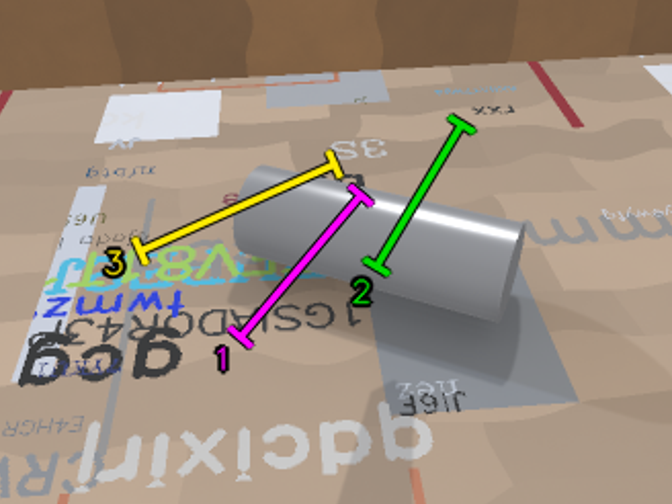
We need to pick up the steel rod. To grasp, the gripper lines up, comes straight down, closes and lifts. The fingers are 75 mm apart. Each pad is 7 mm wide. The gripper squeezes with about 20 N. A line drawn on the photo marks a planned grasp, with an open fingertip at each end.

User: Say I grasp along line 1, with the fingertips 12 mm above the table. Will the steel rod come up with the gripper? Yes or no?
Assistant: Yes
